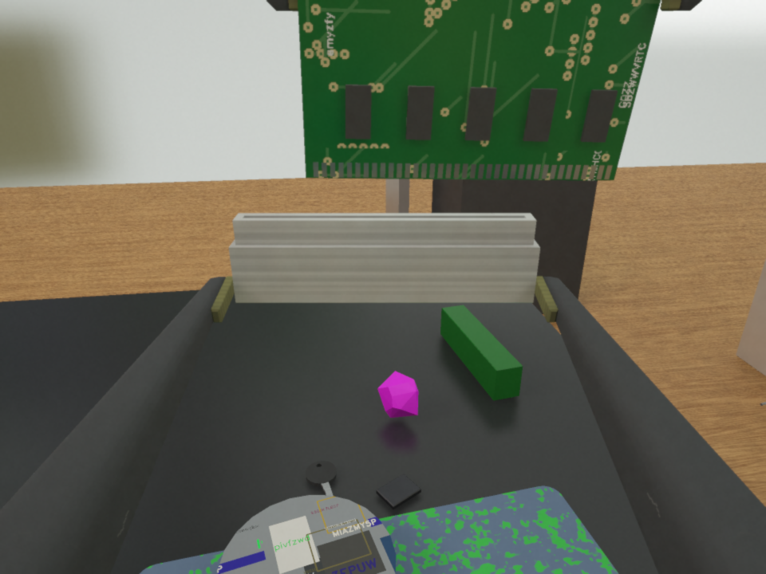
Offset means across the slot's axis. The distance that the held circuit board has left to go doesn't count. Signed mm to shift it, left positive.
19.8 mm
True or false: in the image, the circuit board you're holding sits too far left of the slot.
False
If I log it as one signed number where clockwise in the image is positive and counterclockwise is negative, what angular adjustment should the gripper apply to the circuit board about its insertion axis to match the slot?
4°
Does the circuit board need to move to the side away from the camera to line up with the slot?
Yes
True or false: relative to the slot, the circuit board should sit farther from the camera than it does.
True
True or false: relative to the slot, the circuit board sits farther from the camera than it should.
False
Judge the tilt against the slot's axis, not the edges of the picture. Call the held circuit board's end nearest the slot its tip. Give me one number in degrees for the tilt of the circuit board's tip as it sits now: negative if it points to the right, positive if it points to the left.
+2°
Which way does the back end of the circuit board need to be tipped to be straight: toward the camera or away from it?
The back end needs to be tipped away from the camera.
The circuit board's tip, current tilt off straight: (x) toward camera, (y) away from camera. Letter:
y
